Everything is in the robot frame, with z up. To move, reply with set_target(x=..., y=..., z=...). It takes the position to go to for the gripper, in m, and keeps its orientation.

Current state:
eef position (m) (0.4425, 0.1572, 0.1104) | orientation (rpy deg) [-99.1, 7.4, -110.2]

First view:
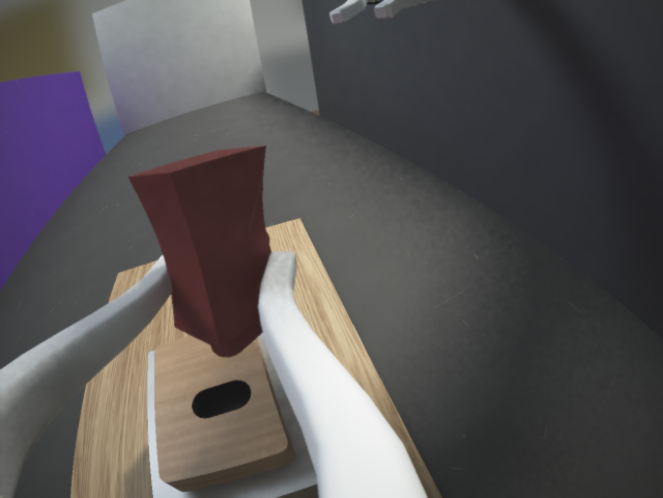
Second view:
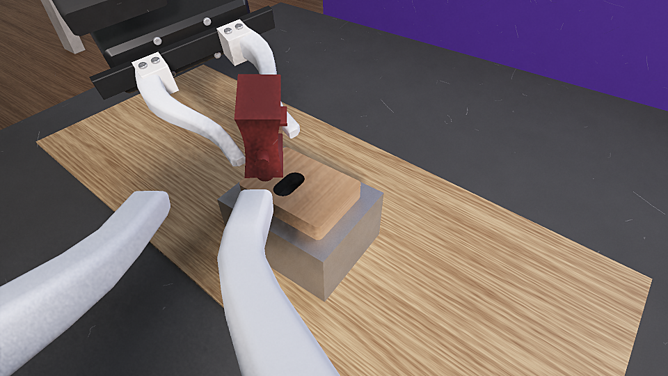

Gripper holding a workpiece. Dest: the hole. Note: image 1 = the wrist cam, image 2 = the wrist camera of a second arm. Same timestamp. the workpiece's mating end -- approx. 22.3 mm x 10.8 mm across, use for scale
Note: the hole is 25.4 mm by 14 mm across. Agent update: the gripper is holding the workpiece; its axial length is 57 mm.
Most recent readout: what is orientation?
[-99.1, 7.4, -110.2]

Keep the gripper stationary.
set_target(x=0.4425, y=0.1572, z=0.1104)
